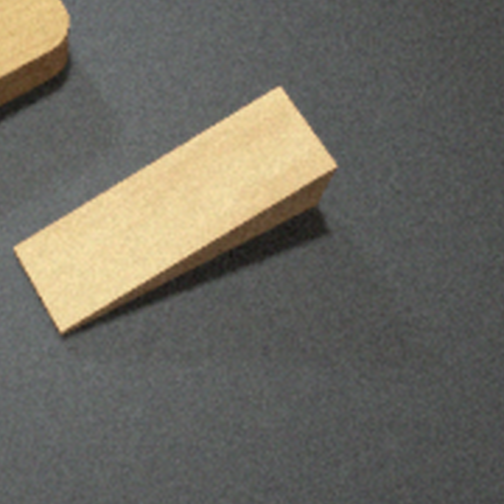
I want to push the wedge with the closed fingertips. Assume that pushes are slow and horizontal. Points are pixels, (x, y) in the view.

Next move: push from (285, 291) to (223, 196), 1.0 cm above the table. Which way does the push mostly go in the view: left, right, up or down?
up

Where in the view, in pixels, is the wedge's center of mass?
(202, 199)

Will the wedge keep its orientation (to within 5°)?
No.
